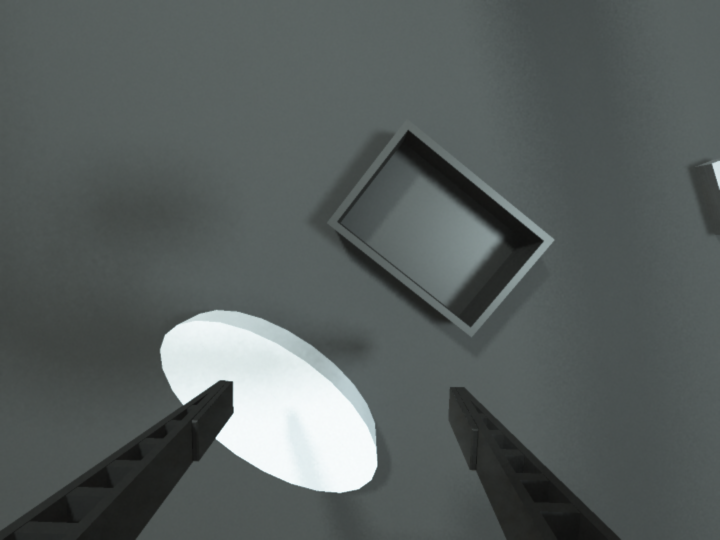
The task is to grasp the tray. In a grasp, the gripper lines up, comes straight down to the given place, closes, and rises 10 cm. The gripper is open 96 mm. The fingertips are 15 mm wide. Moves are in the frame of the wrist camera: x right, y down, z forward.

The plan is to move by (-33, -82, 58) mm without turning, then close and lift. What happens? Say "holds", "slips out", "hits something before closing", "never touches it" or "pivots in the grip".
holds

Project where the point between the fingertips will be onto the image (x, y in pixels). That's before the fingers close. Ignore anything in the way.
(291, 230)

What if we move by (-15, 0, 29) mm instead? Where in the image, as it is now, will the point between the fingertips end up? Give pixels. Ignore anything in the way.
(315, 380)

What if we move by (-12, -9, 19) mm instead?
(319, 369)

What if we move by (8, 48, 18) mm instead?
(359, 485)

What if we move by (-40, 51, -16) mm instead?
(238, 539)
